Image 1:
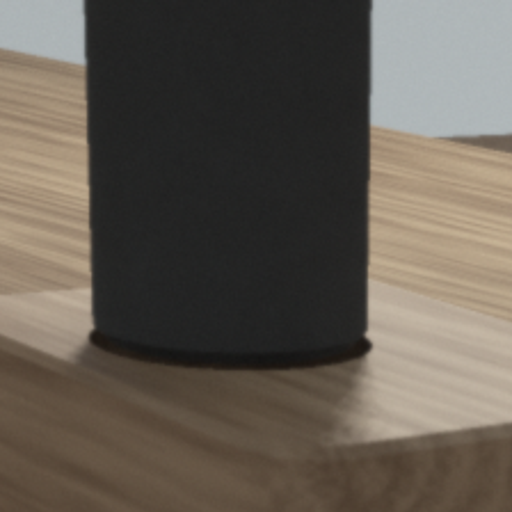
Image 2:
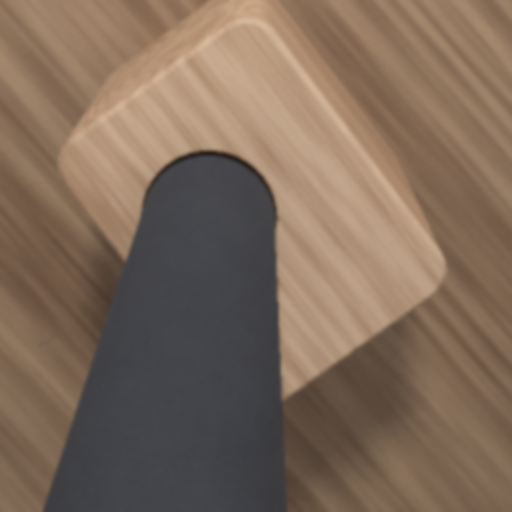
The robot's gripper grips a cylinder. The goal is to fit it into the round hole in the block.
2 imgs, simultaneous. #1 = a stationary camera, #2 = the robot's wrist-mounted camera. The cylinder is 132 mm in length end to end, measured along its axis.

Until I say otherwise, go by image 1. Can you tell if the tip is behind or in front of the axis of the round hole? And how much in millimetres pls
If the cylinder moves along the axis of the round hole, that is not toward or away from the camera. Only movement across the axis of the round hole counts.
in front, 0.3 mm
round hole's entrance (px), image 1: (232, 339)
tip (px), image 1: (232, 338)
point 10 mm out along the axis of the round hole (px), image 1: (232, 253)
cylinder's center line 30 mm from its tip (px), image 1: (230, 72)
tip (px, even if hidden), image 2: (209, 218)
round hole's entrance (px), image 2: (209, 216)
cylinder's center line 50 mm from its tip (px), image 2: (193, 328)
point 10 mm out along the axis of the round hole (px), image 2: (207, 234)
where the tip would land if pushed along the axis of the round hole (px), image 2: (209, 217)
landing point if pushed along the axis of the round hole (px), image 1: (232, 340)
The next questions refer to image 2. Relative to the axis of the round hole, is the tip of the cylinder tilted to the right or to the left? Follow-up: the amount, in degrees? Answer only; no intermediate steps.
right, 0.4 degrees
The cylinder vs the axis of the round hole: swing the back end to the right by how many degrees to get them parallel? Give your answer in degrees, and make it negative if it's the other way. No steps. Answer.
0.4
